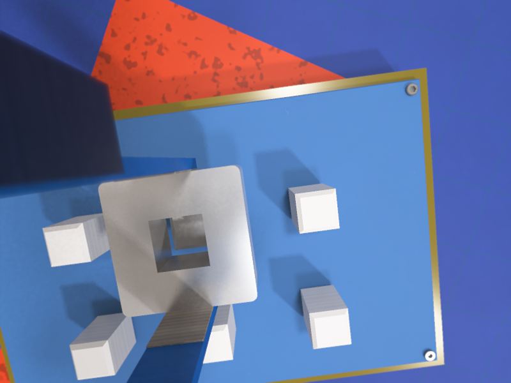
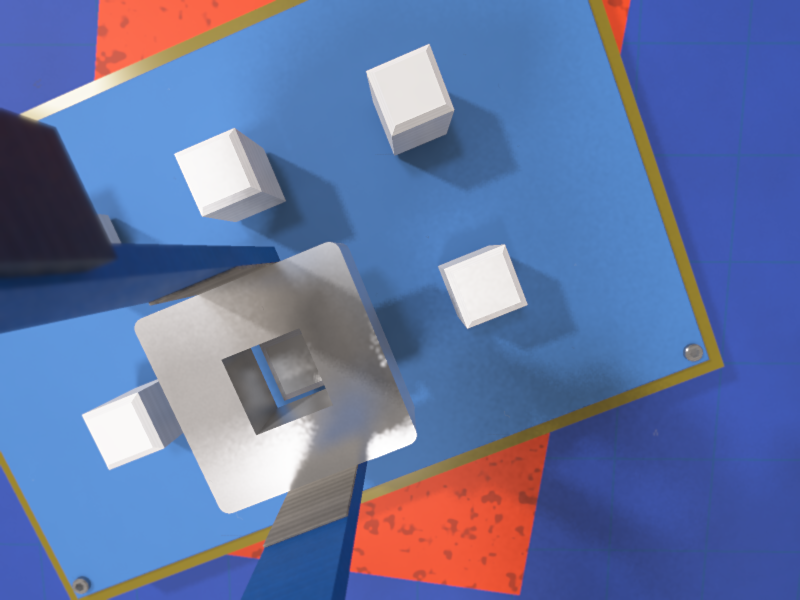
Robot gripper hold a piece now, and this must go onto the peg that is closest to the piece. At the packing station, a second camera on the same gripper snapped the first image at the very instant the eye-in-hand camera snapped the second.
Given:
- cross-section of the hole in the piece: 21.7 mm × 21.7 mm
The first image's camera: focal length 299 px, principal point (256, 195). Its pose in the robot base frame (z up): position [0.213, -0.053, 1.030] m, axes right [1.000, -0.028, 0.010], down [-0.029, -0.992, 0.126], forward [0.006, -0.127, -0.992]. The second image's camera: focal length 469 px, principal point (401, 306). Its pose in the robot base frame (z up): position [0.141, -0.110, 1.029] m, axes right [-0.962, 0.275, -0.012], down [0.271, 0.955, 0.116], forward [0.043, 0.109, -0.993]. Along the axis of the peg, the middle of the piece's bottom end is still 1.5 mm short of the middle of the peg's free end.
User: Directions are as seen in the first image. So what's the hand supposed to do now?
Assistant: It's lined up and straight, so push it straight on.
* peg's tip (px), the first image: (190, 229)
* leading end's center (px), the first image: (191, 230)
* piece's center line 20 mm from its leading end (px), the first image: (180, 242)
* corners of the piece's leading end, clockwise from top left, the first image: (121, 180), (241, 163), (257, 279), (143, 294)
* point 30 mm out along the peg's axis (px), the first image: (174, 248)
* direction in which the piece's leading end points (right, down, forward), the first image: [0.00, -0.12, 0.99]
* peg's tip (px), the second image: (299, 362)
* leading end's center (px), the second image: (296, 362)
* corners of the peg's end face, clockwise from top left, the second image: (265, 348), (312, 329), (332, 376), (285, 394)
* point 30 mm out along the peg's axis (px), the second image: (270, 391)
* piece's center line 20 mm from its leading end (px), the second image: (278, 380)
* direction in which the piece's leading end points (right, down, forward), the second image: [0.00, -0.12, 0.99]
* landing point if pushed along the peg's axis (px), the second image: (297, 361)
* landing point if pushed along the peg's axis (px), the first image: (191, 230)
